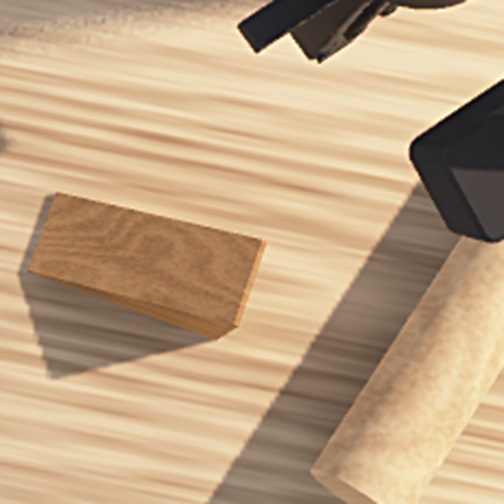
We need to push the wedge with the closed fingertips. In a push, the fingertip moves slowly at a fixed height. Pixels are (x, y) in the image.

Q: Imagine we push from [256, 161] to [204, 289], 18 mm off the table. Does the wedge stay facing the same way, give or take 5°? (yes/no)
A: no
